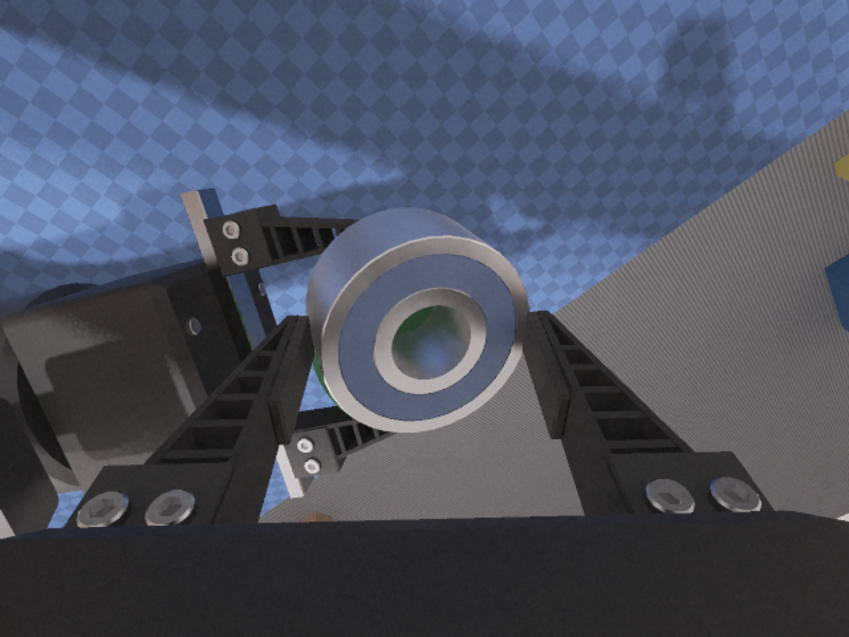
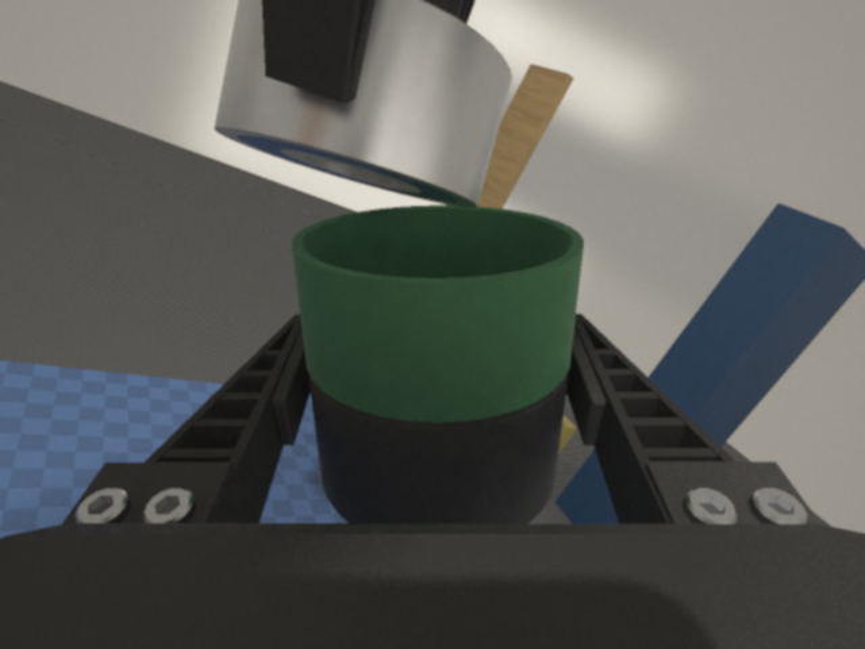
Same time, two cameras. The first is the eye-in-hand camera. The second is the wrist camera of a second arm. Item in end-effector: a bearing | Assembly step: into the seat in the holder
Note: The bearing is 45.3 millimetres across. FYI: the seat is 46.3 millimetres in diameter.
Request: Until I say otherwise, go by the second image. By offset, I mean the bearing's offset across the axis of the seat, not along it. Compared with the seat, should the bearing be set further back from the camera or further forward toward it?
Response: Further forward
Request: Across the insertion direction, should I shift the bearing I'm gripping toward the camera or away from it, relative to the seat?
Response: I should shift it toward the camera.
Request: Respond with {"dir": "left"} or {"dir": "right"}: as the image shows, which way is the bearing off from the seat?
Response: {"dir": "left"}
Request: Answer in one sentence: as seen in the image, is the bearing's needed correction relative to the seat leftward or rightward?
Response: Its needed correction is rightward.
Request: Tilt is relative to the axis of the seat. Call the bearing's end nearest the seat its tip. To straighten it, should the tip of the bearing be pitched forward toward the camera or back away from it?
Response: The tip should be pitched back away from the camera.
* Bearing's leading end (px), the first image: x=401, y=301
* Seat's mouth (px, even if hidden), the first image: x=404, y=347
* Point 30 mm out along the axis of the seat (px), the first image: x=401, y=393
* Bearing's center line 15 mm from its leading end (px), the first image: x=422, y=329
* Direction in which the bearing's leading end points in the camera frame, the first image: [-0.33, -0.44, 0.84]
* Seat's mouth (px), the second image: x=437, y=233
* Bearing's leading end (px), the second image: x=352, y=172
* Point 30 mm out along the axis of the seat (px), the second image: x=436, y=40
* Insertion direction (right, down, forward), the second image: [0.01, 0.91, 0.42]
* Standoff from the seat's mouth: 10 mm
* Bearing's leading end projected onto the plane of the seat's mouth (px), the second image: x=356, y=229
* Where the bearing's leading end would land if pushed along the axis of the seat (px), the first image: x=402, y=292
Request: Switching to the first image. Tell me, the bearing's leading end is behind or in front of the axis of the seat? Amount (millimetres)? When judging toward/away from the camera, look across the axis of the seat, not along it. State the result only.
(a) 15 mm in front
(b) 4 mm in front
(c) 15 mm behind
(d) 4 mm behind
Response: a
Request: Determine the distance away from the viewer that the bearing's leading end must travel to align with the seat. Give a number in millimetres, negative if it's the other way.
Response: 15
